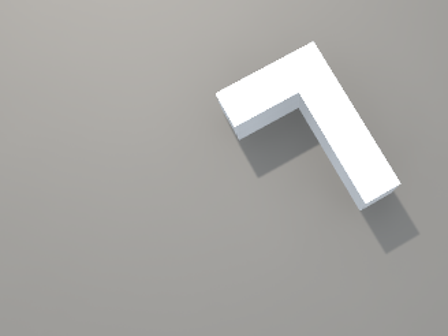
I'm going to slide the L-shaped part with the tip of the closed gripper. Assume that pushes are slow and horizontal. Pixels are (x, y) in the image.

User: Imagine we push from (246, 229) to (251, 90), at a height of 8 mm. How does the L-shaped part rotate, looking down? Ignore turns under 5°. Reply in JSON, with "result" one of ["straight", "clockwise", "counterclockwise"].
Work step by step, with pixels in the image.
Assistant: In the image, it goes mostly up.
The center of mass is at (313, 119).
The push's line passes left of the center of mass.
Pushing up, left of the center of mass, turns it clockwise.
Answer: {"result": "clockwise"}
